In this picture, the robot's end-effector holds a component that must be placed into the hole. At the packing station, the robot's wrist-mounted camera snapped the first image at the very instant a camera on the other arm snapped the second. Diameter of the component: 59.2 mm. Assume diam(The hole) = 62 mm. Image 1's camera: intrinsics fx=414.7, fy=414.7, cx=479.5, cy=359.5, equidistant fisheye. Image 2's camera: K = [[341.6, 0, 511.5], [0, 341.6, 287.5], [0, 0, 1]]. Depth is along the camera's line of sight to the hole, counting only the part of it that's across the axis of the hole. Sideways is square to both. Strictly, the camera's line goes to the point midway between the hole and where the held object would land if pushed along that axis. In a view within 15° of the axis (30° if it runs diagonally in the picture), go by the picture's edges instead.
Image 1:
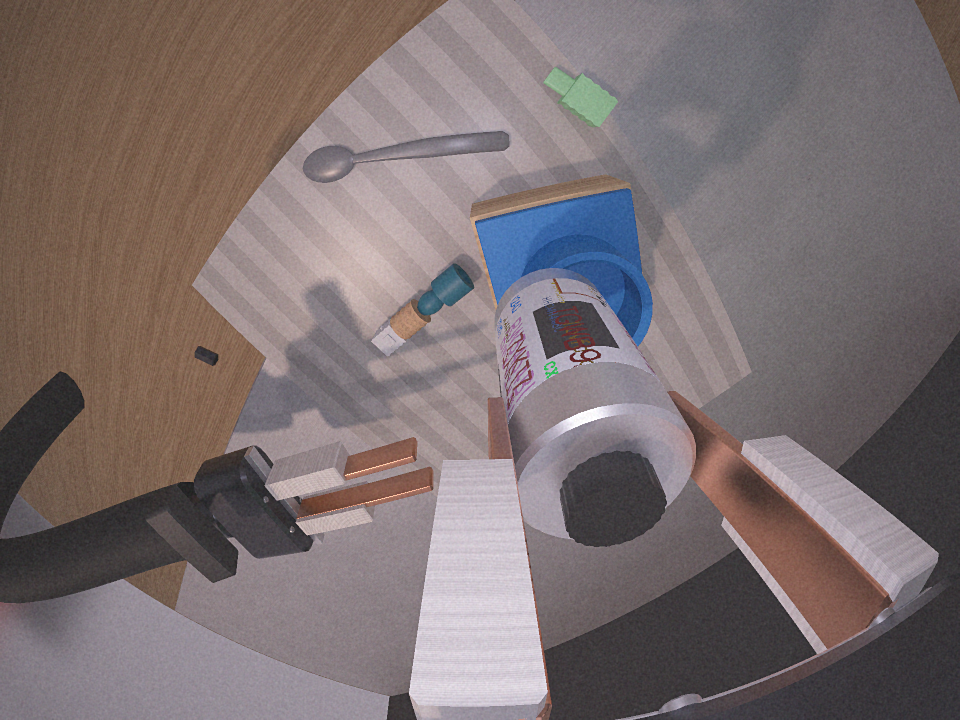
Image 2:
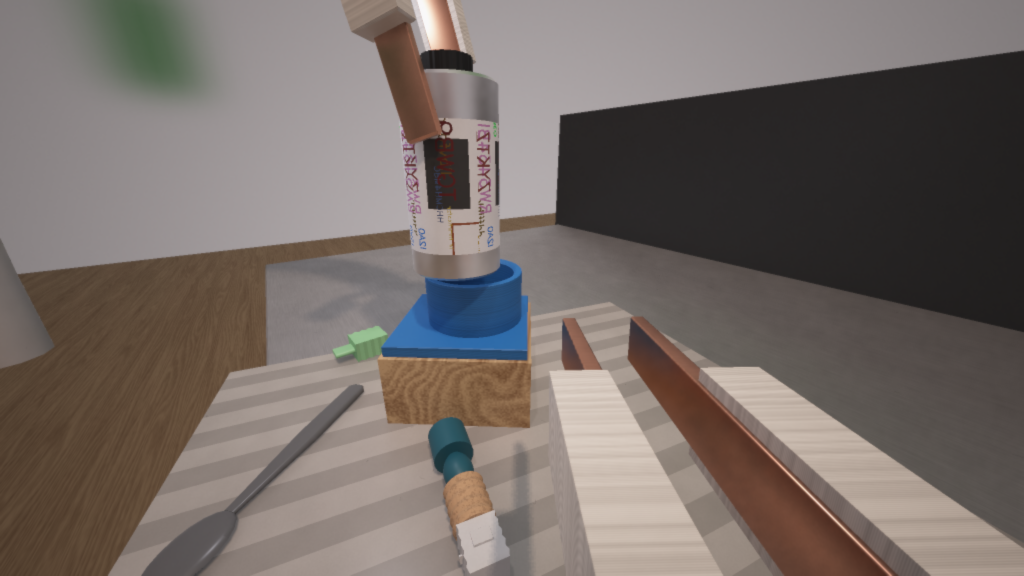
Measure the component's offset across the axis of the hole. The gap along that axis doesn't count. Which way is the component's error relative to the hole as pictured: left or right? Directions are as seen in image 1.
Left
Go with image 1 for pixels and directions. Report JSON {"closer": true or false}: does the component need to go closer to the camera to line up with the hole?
{"closer": false}
